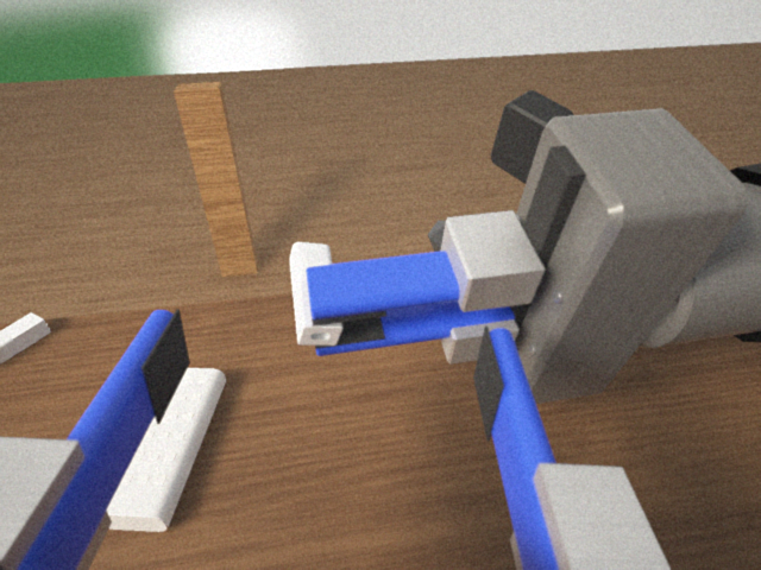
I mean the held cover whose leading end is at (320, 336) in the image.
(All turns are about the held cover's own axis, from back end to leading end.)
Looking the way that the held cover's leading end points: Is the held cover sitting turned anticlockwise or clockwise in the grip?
anticlockwise

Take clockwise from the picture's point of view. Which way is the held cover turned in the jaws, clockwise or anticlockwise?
clockwise

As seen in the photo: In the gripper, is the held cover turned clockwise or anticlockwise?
clockwise

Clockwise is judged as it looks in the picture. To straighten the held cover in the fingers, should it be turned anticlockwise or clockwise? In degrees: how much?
anticlockwise, 16°
